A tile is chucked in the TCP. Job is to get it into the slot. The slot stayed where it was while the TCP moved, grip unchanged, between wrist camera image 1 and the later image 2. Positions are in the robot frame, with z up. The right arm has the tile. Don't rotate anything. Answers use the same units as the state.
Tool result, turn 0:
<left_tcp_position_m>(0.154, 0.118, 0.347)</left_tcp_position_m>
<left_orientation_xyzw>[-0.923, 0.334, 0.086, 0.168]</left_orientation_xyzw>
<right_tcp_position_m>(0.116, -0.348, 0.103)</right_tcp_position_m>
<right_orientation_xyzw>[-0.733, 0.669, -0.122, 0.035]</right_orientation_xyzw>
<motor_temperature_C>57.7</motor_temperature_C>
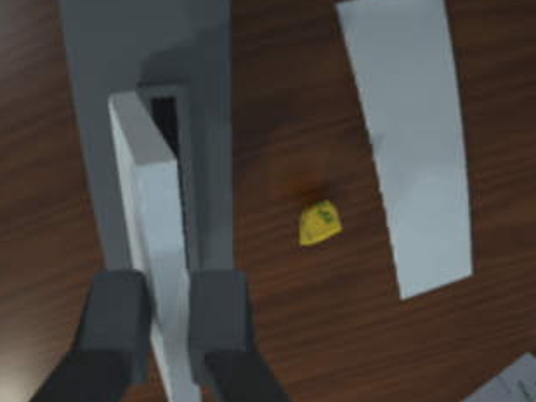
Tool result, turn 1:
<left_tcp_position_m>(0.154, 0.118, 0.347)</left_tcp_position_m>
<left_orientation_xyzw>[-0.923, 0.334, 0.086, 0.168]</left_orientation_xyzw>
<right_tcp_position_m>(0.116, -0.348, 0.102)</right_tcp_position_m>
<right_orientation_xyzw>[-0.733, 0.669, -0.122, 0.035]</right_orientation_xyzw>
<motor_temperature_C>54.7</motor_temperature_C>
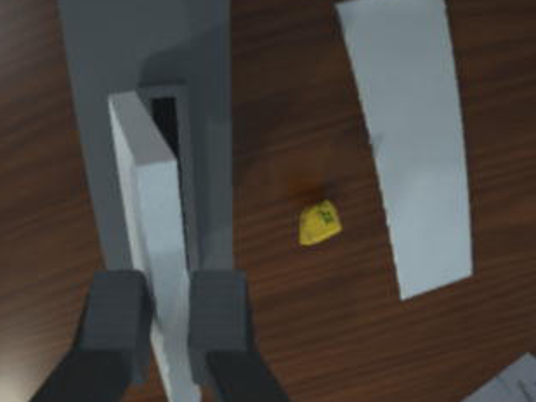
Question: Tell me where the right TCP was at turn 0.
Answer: (0.116, -0.348, 0.103)

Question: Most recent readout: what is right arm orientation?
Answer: [-0.733, 0.669, -0.122, 0.035]
